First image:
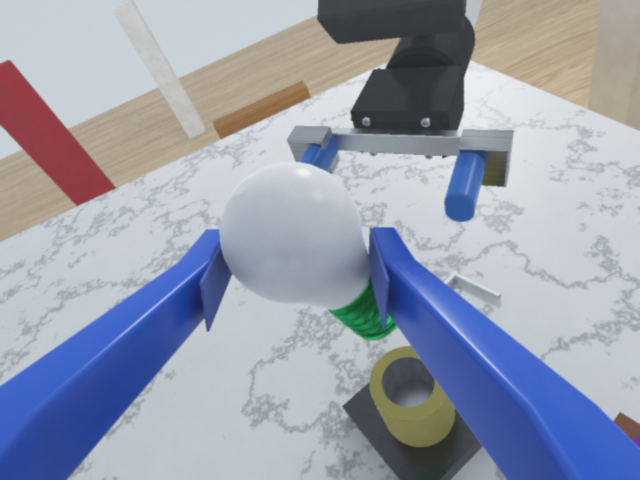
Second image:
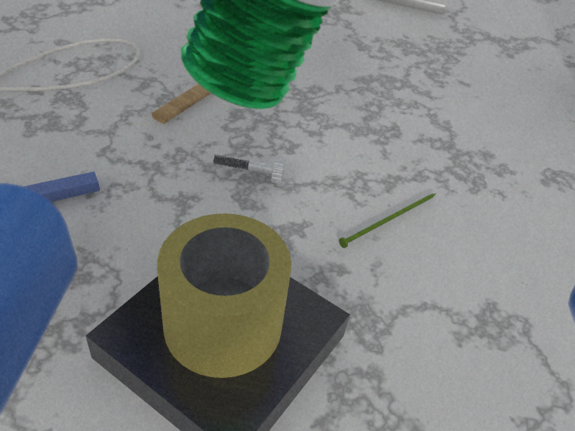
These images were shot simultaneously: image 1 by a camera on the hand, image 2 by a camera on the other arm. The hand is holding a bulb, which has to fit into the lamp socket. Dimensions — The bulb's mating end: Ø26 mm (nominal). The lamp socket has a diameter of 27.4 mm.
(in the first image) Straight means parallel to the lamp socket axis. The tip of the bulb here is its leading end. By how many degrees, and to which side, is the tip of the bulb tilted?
20° to the right

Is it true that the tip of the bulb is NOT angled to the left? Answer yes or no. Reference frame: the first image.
yes

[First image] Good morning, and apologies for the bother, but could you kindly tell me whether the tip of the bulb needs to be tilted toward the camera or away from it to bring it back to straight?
Away

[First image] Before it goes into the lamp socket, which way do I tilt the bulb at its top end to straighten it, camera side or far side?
Camera side

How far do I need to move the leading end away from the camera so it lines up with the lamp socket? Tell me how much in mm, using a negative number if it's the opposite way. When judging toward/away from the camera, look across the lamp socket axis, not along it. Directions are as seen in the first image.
1.0
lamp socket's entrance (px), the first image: (407, 380)
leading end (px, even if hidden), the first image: (380, 313)
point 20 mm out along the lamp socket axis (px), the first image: (400, 361)
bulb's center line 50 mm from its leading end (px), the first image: (302, 243)
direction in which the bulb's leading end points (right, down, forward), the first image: [0.62, 0.60, 0.51]
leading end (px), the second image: (232, 77)
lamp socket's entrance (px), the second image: (225, 259)
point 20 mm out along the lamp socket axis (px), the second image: (226, 213)
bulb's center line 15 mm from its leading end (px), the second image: (258, 19)
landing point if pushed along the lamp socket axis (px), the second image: (226, 256)
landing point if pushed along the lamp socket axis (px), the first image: (406, 383)
